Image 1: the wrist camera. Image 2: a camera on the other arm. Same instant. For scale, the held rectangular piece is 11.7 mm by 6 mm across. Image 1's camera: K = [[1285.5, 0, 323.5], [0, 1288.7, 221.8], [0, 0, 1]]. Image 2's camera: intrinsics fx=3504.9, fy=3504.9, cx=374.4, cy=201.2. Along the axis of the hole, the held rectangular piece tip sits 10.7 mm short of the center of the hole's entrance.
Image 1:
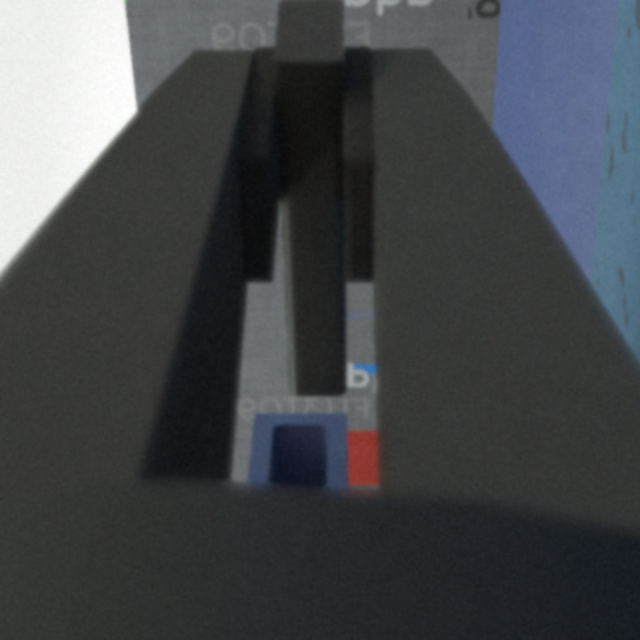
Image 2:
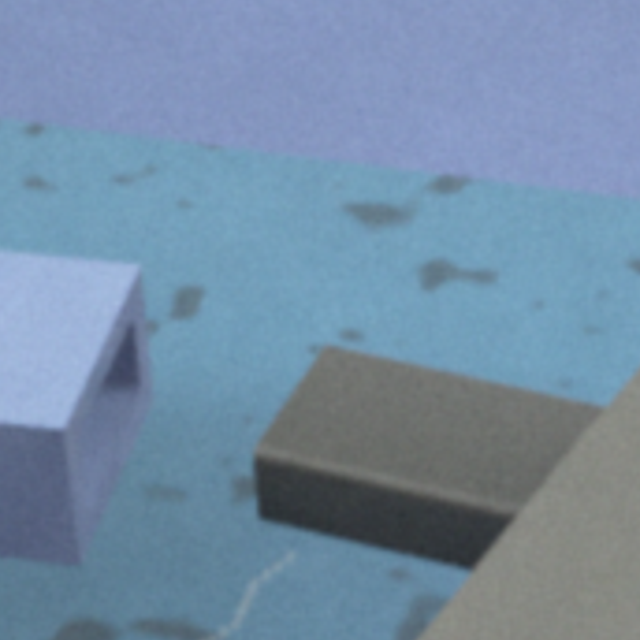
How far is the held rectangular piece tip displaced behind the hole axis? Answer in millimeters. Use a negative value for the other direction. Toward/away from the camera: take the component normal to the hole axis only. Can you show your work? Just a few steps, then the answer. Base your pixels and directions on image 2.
Image 2: leading end at (294, 431), hole at (110, 413)
Image 1: leading end at (318, 358), hole at (298, 456)
Let g be the gap along the axis, d the offset away from image 2's camera, and s the offset downward in image 2
s ≈ -0.1 mm
In image 2 it looks 11.3 mm out along the axis: 0.96 g + 0.27 d = 11.3
In image 1 it looks 2.4 mm across the axis (right is positive): 0.68 d + 0.73 s = 2.4
Solving: g = 10.7 mm, d = 3.6 mm
=> +3.6
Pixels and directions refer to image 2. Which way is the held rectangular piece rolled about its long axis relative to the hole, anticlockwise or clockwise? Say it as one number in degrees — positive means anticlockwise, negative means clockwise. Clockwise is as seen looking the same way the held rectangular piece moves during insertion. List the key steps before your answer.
Across its leading end, its midline runs from (291, 393) to (297, 468)
Matched to the hole, that would run from (291, 393) to (297, 468)
So it's rolled about 0°
=> 0
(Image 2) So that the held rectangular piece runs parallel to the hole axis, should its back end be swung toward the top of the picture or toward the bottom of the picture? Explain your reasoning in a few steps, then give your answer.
Leading end at (294, 431)
10 mm back along its center line: (445, 466)
If it were straight, that would be at (454, 448)
The difference has a component of 18.5 px toward the bottom of the picture
At about 16.56 px/mm, that's 18.5 / 16.56 = 1.1 mm
Its back end leans asin(1.1 / 10) = 6° that way, so its leading end points toward the top of the picture
=> Up
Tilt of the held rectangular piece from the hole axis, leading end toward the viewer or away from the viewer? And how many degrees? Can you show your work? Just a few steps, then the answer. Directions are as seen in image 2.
If it were straight, the held rectangular piece would be seen about 77° from end-on
It's seen about 70° from end-on
Its back end leans 77 - 70 = 7° toward the viewer, so its leading end points away from the viewer
=> Away, 7°
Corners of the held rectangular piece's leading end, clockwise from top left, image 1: (292, 322), (346, 321), (346, 396), (288, 396)
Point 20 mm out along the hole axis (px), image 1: (294, 295)
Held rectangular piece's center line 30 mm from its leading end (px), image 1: (312, 117)
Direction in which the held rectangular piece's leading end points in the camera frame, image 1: [0.02, 0.80, 0.59]
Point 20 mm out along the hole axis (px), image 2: (431, 448)
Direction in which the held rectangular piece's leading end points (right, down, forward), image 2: [-0.92, -0.19, 0.34]
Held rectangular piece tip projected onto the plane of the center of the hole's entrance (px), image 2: (127, 412)
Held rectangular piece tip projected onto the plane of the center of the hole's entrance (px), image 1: (320, 440)
